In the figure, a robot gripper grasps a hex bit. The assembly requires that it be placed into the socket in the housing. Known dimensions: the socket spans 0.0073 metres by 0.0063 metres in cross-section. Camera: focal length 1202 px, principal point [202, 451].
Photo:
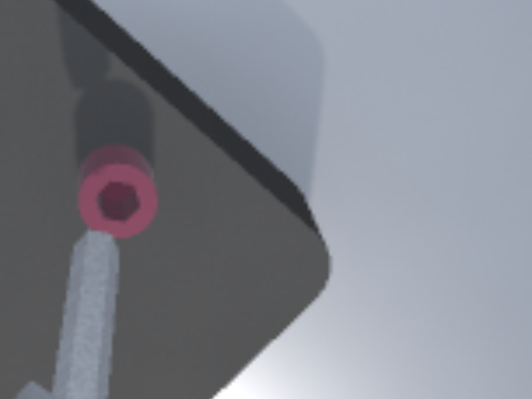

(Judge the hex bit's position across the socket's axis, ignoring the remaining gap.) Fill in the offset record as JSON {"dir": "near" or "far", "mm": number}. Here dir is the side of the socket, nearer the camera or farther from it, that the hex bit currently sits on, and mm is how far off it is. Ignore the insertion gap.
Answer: {"dir": "far", "mm": 4}
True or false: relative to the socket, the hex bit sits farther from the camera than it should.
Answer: True
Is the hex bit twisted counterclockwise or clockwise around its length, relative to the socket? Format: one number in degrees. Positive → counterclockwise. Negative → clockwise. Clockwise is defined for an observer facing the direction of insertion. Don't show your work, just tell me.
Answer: +1.0
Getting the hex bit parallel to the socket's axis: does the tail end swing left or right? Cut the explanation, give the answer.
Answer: Right
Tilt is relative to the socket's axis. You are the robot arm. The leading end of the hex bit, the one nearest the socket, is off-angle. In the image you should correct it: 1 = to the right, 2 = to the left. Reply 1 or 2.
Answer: 2
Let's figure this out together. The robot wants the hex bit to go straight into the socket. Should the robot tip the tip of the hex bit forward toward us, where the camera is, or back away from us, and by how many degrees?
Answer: Back away from us, 5.4 degrees.
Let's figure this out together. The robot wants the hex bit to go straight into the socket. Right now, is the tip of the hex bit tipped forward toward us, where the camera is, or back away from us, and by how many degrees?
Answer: Forward toward us, 5.4 degrees.
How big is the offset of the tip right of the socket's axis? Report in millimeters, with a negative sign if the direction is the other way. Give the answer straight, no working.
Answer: -4
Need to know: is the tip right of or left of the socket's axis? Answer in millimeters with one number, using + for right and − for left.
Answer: -4
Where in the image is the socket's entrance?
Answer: [118, 201]
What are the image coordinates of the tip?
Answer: [97, 247]
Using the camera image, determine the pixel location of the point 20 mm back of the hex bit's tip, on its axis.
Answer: [88, 320]
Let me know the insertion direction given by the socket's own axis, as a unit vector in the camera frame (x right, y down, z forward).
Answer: [-0.10, -0.55, 0.83]
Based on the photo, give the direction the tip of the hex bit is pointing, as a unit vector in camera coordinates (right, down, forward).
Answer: [-0.01, -0.63, 0.77]
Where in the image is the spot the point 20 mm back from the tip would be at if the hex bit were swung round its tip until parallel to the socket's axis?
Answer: [100, 308]
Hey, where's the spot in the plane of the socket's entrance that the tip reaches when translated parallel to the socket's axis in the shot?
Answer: [95, 224]
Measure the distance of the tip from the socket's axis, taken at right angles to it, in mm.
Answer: 5
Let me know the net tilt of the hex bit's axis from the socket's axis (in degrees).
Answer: 7.5
